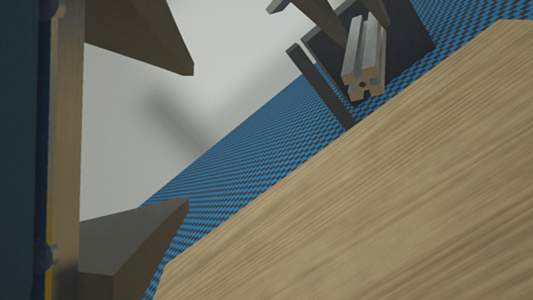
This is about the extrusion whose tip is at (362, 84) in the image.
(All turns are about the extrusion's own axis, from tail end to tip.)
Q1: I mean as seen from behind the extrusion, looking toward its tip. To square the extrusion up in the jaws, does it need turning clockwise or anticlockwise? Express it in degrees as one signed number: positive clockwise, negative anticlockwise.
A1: 22
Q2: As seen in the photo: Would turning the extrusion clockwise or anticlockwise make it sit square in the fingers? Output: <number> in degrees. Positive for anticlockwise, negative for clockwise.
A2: 22
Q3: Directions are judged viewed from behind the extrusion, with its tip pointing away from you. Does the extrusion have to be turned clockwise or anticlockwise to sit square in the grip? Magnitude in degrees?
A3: clockwise, 22°
